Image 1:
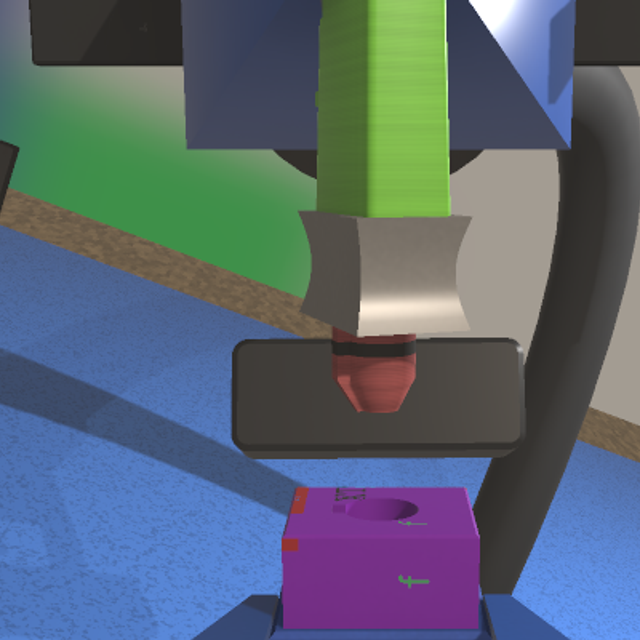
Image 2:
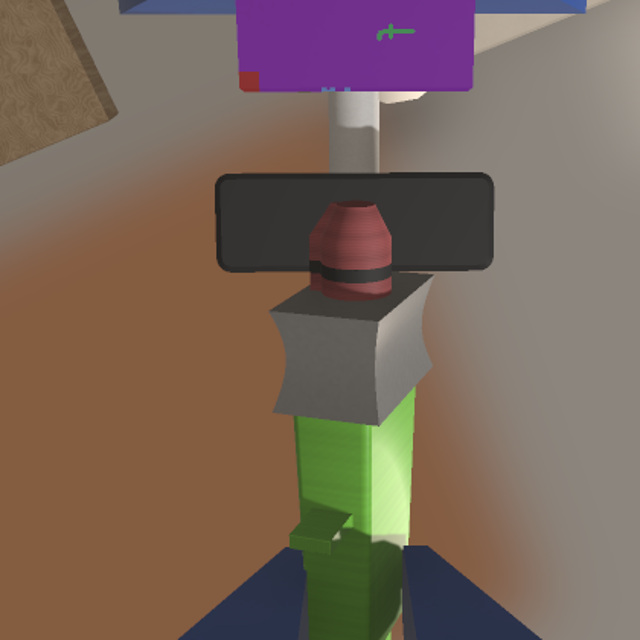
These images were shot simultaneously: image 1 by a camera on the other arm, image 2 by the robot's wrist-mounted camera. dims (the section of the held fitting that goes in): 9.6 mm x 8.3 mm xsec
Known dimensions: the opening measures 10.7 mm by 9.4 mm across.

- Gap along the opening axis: 13.7 mm
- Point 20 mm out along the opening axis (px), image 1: (380, 349)
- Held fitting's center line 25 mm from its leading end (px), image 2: (357, 406)
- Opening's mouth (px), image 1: (380, 509)
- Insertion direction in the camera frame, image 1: [0.00, 0.98, 0.21]
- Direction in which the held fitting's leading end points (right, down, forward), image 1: [0.00, 0.98, 0.21]
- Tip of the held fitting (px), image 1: (379, 408)
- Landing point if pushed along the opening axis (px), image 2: (354, 80)
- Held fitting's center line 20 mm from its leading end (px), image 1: (379, 236)
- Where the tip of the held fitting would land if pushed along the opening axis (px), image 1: (379, 520)
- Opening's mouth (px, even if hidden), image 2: (356, 84)
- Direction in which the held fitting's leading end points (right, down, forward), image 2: [0.00, -0.94, -0.34]
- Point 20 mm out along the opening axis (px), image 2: (357, 267)

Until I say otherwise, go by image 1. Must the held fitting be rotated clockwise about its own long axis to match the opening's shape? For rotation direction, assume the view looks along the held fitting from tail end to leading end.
Yes

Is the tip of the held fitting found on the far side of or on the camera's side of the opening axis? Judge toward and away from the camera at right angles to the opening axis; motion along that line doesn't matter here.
Camera's side

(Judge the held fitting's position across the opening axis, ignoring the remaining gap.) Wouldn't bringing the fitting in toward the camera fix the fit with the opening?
No
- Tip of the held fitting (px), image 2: (355, 204)

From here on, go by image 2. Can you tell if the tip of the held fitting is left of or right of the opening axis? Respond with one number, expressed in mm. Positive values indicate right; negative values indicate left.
-0.1

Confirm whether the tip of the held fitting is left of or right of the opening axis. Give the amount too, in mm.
0.1 mm left
